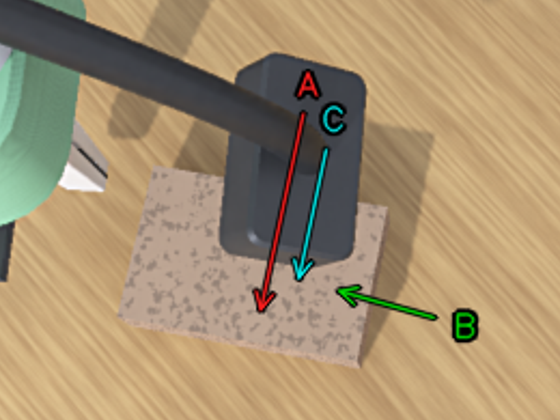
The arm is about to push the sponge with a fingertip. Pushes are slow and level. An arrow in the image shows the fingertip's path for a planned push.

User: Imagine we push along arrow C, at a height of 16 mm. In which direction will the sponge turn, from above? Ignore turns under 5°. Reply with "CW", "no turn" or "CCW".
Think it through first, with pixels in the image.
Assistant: The push goes from (326, 149) to (299, 277).
In the image, it goes mostly down.
The center of mass is at (257, 267).
The push's line passes right of the center of mass.
Pushing down, right of the center of mass, turns it clockwise.
Answer: CW
